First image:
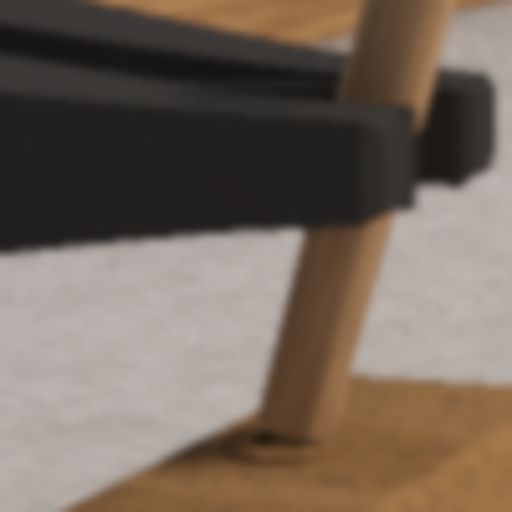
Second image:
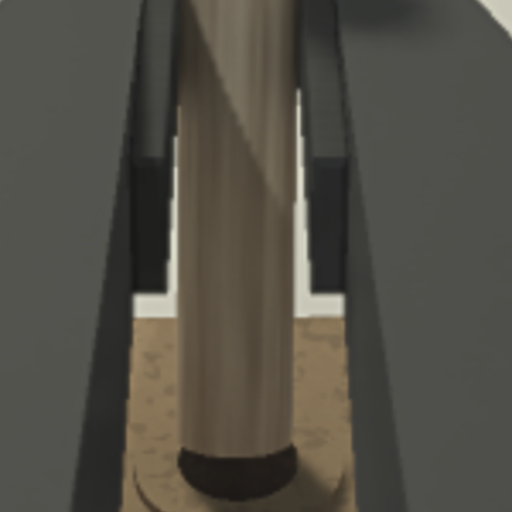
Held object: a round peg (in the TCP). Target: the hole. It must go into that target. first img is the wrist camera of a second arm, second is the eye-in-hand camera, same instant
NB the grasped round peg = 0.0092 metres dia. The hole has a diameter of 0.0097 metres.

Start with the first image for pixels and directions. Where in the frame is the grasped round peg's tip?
(295, 421)
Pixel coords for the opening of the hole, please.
(291, 436)
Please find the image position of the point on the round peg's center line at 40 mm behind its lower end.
(386, 85)
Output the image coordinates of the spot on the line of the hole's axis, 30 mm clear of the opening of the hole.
(273, 174)
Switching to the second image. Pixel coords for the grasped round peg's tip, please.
(234, 437)
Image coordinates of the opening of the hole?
(238, 459)
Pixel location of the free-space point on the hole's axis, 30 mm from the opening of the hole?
(236, 136)
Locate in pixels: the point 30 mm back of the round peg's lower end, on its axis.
(238, 61)
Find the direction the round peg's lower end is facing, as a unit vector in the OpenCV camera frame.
[-0.01, 0.99, 0.12]
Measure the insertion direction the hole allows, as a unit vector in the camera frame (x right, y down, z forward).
[0.00, 0.88, 0.47]
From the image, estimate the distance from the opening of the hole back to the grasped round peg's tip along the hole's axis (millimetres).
1.8 mm
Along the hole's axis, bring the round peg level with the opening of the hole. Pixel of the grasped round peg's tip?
(234, 455)
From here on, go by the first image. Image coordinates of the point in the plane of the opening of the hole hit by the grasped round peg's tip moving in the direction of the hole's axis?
(296, 435)
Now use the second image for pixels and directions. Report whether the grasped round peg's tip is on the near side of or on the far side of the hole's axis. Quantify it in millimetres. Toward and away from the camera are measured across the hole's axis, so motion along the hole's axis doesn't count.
far side, 0.6 mm
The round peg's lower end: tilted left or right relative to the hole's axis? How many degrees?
left, 1 degree
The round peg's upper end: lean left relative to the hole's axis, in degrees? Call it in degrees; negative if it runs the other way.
-1
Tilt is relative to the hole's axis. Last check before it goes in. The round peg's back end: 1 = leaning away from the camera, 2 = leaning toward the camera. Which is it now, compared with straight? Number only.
1
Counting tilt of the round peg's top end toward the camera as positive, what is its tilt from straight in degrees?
-21°
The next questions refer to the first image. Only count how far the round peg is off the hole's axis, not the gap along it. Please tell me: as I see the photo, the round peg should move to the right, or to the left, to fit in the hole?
To the left
